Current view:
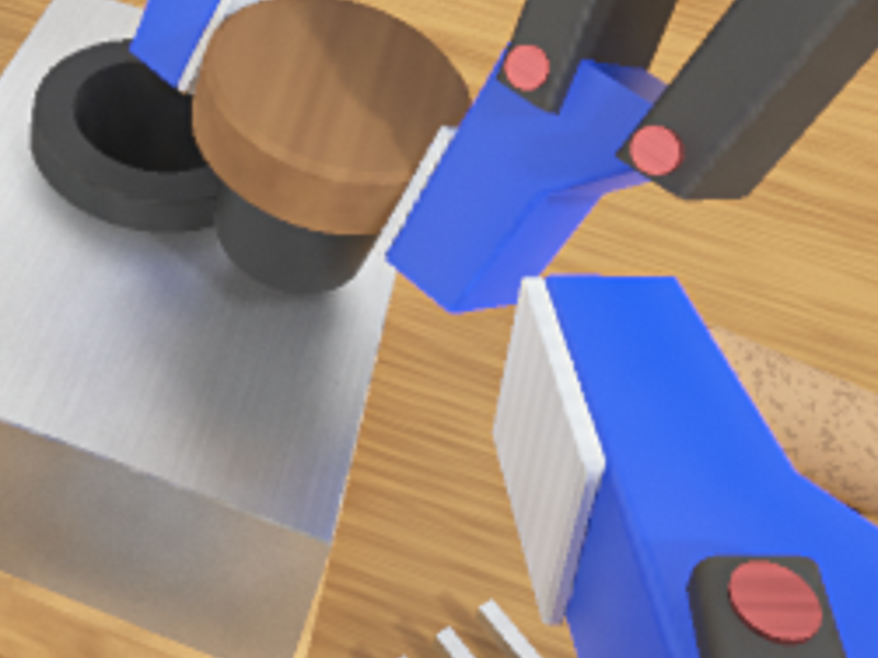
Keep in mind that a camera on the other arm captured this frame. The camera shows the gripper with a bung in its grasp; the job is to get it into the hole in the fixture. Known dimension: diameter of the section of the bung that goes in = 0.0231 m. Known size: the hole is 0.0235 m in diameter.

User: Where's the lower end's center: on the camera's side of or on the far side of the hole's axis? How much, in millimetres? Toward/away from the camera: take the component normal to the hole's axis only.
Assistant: 17.5 mm to the camera's side
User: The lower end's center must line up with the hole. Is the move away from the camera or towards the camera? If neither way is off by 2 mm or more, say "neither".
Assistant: Away
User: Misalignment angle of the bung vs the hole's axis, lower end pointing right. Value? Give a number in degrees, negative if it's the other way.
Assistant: -2
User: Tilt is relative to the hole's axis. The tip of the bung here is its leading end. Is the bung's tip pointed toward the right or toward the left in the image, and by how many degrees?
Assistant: Toward the left, 2°
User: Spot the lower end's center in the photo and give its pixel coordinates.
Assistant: (290, 232)
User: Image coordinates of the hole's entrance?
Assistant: (155, 114)
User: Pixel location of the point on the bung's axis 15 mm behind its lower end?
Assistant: (316, 150)
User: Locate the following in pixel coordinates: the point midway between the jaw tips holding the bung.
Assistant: (310, 167)
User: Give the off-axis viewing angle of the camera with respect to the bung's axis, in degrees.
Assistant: 44
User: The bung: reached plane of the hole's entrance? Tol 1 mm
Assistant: Yes
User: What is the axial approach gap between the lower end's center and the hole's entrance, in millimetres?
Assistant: 0.6
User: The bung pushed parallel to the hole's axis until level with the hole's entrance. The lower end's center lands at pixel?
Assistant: (289, 235)
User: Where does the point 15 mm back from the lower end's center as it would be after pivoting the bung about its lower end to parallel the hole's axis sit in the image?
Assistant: (313, 146)
